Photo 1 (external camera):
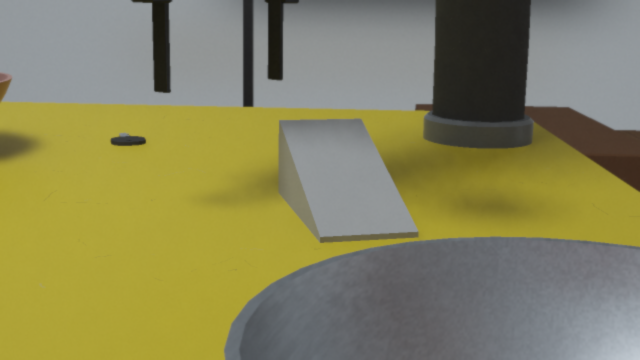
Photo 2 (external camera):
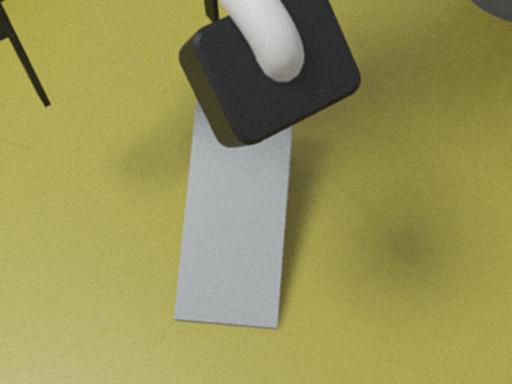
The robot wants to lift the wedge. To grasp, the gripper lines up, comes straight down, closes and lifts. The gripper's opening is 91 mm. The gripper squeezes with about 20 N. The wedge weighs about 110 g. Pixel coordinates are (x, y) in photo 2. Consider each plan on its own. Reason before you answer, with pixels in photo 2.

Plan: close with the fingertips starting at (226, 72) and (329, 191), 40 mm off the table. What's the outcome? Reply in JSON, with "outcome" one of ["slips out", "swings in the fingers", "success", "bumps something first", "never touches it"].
Way in: clear.
The fingers overlap it by 3 mm from their tips.
They meet a corner or a slope.
That's too steep for friction to hold.
Answer: {"outcome": "slips out"}

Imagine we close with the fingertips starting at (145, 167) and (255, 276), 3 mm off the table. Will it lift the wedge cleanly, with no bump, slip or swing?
Way in: a finger hits the wedge at (262, 262).
Answer: No
